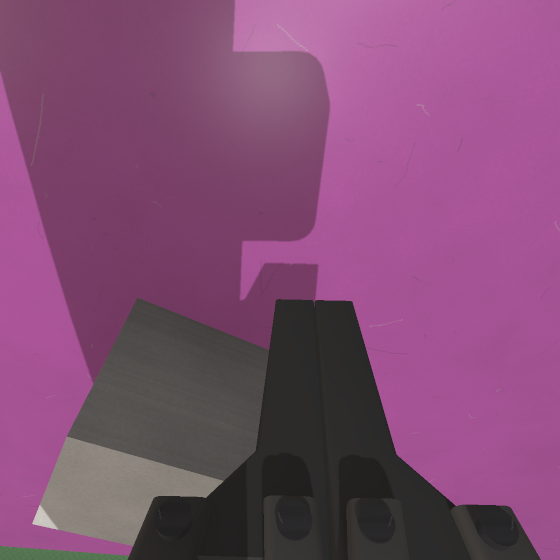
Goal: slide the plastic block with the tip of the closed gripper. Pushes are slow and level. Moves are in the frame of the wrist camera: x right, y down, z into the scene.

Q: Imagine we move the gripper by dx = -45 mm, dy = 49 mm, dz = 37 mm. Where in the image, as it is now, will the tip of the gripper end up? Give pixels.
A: (170, 462)

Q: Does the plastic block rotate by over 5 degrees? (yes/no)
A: yes
